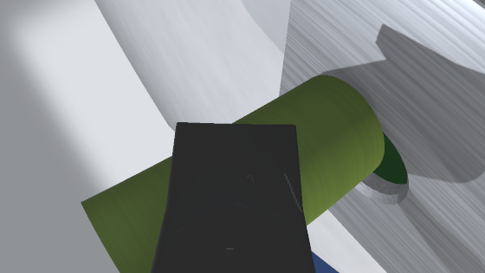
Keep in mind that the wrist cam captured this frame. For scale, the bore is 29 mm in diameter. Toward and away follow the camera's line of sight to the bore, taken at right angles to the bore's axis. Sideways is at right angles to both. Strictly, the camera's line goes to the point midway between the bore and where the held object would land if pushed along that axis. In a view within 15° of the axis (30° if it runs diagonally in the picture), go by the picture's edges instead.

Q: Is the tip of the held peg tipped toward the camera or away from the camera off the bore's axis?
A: Away
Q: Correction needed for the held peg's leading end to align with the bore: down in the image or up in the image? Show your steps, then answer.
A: Tip at (339, 126), bore at (361, 157)
Gap along the axis ≈ 3.6 mm
Pushed straight in, it lands at (349, 119)
Its miss has a component of 38.1 px up in the image
Scale that way ≈ 3.7 px/mm
Offset = 38.1 / 3.7 = 10.3 mm
Answer: Down
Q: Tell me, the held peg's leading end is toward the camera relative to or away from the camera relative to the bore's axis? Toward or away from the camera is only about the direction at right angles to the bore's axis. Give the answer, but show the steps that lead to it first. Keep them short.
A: Tip at (339, 126), bore at (361, 157)
Gap along the axis ≈ 3.6 mm
Pushed straight in, it lands at (349, 119)
Its miss has a component of 14.0 px toward the camera
Scale that way ≈ 1.85 px/mm
Offset = 14.0 / 1.85 = 7.6 mm
Answer: Toward
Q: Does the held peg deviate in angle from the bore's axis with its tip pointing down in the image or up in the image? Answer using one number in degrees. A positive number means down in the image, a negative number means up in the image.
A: 1
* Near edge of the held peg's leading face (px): (366, 101)
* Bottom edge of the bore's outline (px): (393, 198)
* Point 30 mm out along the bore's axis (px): (276, 224)
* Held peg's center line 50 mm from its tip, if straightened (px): (169, 241)
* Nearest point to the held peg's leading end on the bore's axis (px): (352, 165)
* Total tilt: 7°
